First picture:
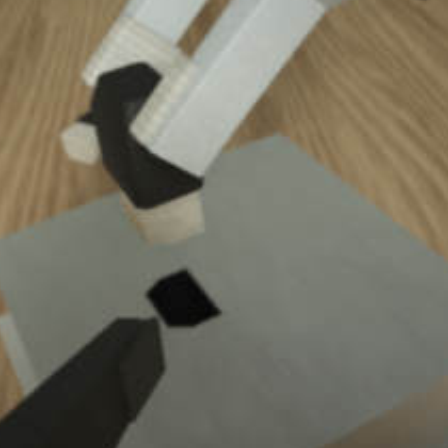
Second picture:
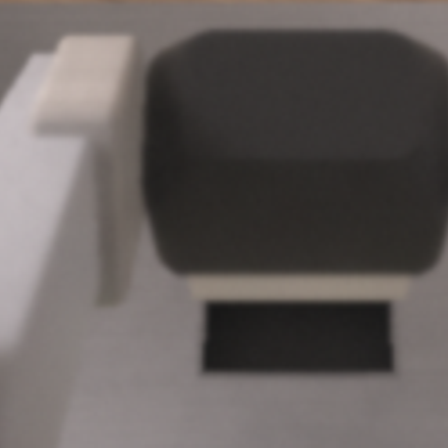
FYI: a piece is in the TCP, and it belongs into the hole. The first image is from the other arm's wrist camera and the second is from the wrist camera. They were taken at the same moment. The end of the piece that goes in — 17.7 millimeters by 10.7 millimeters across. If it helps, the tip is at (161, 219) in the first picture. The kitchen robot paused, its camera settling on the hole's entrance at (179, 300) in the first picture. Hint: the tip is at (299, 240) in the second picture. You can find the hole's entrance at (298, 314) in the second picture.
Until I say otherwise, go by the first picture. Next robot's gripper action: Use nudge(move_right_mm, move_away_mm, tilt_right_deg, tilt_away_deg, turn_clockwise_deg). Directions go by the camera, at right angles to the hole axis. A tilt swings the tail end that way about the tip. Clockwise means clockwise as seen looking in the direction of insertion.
nudge(0.2, -0.1, 0, 0, 0)
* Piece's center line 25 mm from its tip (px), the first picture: (138, 104)
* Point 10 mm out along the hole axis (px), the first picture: (171, 263)
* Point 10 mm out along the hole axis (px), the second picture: (297, 282)
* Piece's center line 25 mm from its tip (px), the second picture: (299, 120)
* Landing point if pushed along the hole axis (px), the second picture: (299, 313)
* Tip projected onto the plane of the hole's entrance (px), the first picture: (179, 300)
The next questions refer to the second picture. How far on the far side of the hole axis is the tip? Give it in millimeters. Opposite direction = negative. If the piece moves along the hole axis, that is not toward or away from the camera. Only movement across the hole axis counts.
0.1
